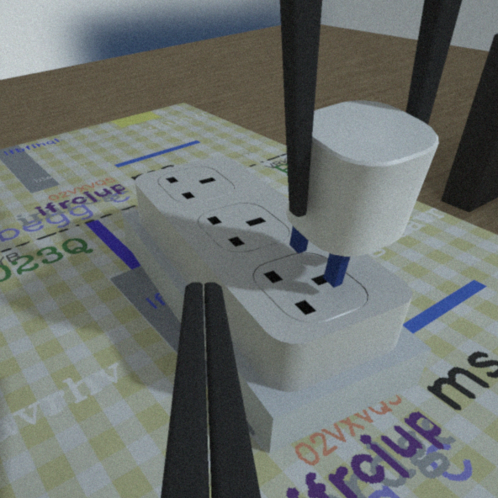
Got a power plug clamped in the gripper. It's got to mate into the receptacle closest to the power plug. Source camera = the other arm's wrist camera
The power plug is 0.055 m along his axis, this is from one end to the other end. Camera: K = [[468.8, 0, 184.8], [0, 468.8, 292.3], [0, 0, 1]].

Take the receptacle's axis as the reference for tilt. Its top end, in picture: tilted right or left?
right

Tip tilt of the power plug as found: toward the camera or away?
As found, the tip is tilted 7° away from the camera.

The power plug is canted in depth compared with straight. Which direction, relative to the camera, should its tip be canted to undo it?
Toward the camera

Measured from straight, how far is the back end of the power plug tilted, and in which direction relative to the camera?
7°, toward the camera

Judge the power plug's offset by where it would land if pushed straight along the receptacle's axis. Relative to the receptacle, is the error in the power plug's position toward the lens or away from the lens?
Away from the lens

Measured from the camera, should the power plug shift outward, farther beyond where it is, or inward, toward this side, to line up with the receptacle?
Inward

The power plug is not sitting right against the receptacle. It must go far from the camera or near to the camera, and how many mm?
Near to the camera, by 10.8 mm.

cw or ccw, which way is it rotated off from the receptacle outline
ccw

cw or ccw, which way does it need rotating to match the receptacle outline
cw

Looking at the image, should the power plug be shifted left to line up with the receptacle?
Yes

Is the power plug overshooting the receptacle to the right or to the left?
right

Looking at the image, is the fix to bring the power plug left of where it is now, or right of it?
The fix is to bring it left.
